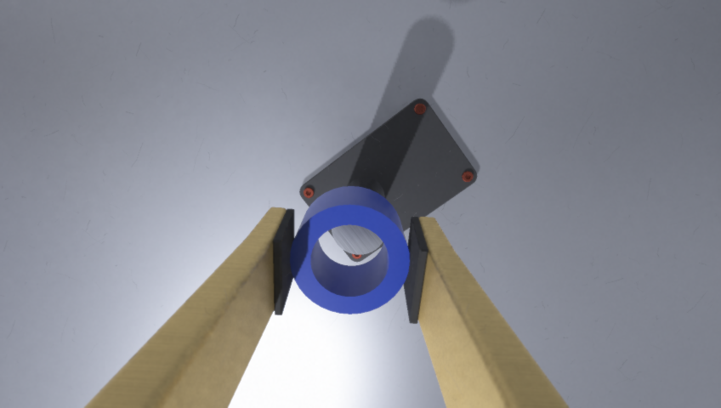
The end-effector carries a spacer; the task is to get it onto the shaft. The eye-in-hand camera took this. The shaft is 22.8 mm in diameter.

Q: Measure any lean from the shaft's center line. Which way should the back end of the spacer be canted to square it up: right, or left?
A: It should be canted left.
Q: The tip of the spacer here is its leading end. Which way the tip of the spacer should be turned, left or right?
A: It should be turned to the right.
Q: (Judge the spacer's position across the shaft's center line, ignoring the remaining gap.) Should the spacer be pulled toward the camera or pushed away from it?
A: pushed
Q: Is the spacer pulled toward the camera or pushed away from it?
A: pulled
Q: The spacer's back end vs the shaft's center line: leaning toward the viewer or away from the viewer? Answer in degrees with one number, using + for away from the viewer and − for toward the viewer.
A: 3.2
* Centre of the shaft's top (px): (358,228)
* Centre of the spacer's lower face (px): (351,235)
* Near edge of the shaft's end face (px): (364,202)
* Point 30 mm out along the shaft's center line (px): (354,253)
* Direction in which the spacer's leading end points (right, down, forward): [0.00, -0.29, 0.96]
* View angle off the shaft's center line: 16.8 degrees
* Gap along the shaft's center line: 25 mm
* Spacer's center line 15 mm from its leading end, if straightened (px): (348,249)
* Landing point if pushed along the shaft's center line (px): (355,216)
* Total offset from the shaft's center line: 5 mm
